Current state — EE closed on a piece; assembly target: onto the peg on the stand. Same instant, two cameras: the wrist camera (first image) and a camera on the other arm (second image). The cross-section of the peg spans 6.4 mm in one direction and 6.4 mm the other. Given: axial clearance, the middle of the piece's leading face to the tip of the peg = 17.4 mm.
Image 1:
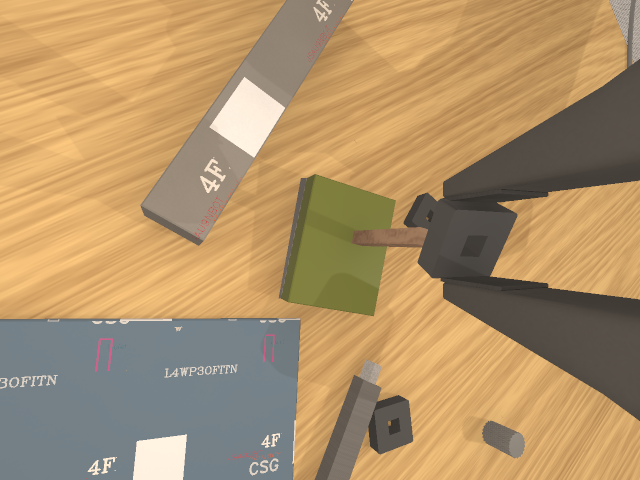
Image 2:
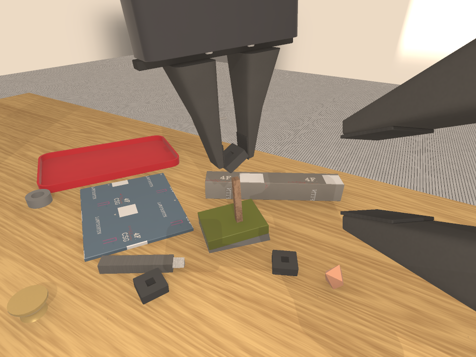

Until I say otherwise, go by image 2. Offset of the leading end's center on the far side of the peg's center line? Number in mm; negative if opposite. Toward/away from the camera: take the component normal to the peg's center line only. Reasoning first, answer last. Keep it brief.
Image 2: leading end at (234, 160), peg at (235, 178)
Image 1: leading end at (456, 233), peg at (425, 237)
Let g be the gap along the axis, d the offset away from image 2's camera, and s the offset to the right in image 2
s ≈ -0.1 mm
In image 2 it looks 16.1 mm out along the axis: 0.84 g + 0.54 d = 16.1
In image 1 it looks 9.5 mm out along the axis: 0.65 g - 0.67 d + 0.37 s = 9.5
Solving: g = 17.4 mm, d = 2.7 mm
So: 2.7
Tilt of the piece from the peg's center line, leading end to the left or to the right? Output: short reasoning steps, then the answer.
Leading end at (234, 160)
10 mm back along its center line: (228, 153)
If it were straight, that would be at (233, 151)
The difference has a component of 5.1 px to the left
At about 1.13 px/mm, that's 5.1 / 1.13 = 4.5 mm
Its back end leans asin(4.5 / 10) = 27° that way, so its leading end points to the right
So: Right
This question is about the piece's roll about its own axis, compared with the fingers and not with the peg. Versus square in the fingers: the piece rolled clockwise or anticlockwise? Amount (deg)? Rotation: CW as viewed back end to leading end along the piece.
Clockwise, 1°
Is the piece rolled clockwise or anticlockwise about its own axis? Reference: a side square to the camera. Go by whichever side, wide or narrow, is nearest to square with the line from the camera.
Anticlockwise
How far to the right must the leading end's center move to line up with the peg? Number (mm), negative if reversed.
0.1
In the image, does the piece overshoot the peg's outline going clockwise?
No.
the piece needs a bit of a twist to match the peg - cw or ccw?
cw
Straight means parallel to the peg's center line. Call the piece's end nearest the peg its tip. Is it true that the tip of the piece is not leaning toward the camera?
Yes
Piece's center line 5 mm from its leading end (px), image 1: (466, 240)
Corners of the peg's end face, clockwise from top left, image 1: (420, 227), (433, 231), (430, 247), (417, 244)
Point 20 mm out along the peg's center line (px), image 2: (234, 159)
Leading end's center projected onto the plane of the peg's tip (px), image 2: (235, 177)
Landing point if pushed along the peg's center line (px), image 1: (420, 234)
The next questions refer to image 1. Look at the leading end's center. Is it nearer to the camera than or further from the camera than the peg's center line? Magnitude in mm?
Nearer, 2.3 mm
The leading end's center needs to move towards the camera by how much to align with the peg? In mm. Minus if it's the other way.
-2.3
